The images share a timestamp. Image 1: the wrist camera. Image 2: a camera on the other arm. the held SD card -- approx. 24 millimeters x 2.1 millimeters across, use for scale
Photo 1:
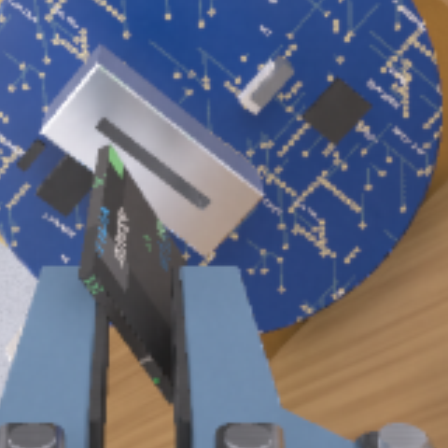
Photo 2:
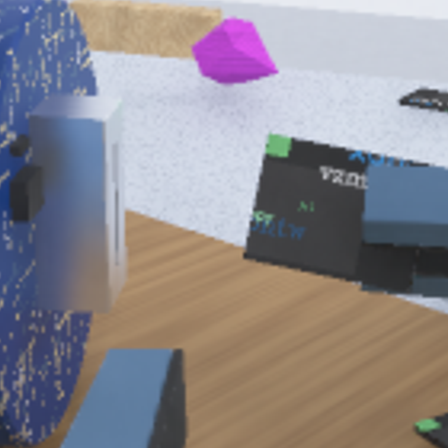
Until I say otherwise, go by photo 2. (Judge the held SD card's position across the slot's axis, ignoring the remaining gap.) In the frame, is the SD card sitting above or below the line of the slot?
Above
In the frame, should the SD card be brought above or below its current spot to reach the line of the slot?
Below
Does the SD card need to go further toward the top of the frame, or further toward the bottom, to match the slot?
Further toward the bottom
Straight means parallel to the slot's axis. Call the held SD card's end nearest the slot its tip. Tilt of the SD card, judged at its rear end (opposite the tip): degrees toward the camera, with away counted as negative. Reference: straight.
8°
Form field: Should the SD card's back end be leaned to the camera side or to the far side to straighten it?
The back end should be leaned 8° to the far side.
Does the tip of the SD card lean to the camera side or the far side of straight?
It leans to the far side, by 8°.
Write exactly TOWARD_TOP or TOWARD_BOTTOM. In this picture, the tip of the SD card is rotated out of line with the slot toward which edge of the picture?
TOWARD_TOP
